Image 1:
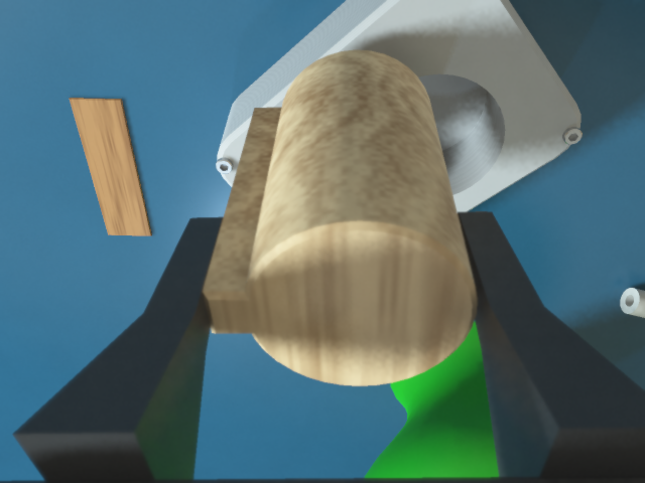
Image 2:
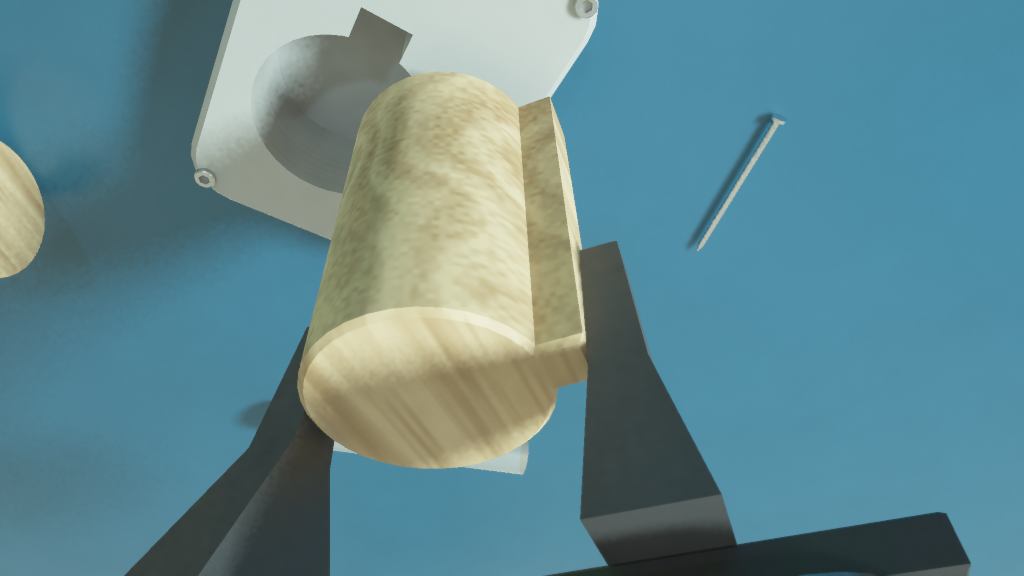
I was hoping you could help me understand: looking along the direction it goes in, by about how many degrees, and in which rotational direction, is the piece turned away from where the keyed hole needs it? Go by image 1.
40° clockwise

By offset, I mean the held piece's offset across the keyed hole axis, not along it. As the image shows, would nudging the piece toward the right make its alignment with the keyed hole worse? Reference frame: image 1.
No

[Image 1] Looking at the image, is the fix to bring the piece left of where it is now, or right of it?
The fix is to bring it right.

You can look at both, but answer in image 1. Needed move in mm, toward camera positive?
-15.6 mm

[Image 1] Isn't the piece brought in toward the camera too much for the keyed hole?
Yes
